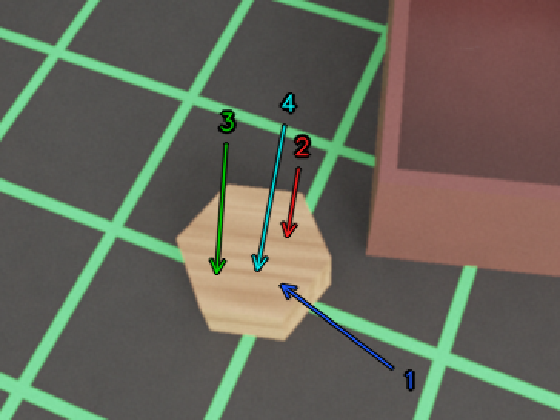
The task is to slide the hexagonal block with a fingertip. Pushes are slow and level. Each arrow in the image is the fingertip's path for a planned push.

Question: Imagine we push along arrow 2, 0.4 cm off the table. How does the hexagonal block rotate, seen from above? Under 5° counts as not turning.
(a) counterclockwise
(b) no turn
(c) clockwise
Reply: c
